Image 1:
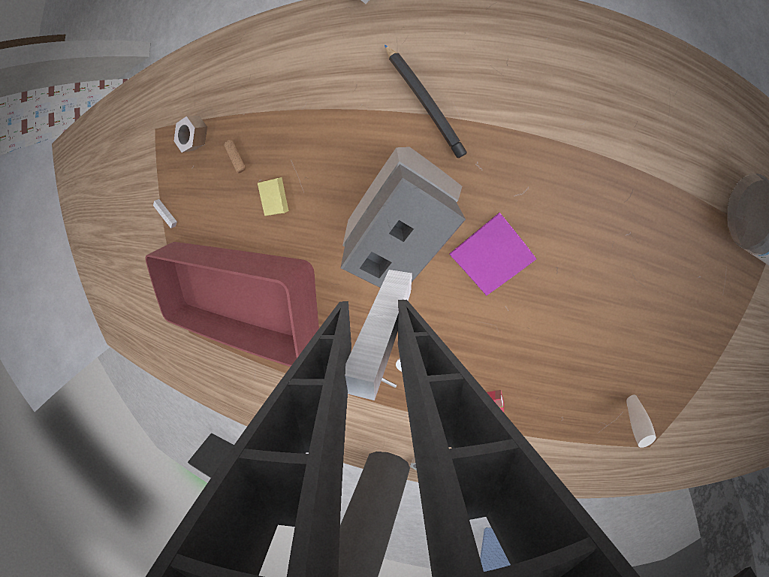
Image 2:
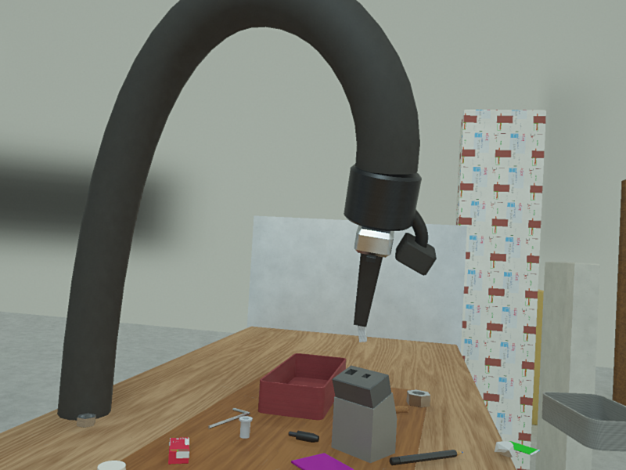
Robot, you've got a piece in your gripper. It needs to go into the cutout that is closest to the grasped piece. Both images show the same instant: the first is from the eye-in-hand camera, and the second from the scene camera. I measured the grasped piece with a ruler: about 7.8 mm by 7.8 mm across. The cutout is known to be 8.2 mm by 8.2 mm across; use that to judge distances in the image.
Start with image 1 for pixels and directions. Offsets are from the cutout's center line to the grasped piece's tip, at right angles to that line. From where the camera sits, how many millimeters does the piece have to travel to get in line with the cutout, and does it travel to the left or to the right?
2.3 mm, to the right
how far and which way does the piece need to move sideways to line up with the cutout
2.3 mm right
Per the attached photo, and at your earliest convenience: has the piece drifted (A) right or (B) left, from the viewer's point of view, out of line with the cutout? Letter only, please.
B
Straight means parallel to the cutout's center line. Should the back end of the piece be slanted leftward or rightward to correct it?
It should be slanted rightward.
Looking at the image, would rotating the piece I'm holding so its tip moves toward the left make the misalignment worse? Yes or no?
No
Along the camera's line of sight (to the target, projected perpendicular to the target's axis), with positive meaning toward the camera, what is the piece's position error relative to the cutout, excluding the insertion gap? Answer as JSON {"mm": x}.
{"mm": 3.1}
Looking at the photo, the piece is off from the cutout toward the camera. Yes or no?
Yes
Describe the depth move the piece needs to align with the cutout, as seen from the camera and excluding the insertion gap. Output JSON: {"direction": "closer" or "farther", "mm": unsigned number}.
{"direction": "farther", "mm": 3.1}
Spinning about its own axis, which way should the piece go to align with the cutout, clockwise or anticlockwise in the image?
It should go clockwise.
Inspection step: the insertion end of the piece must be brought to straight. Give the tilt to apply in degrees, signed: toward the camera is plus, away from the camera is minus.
2.7°
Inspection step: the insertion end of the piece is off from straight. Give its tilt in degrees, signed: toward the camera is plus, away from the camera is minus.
-2.7°
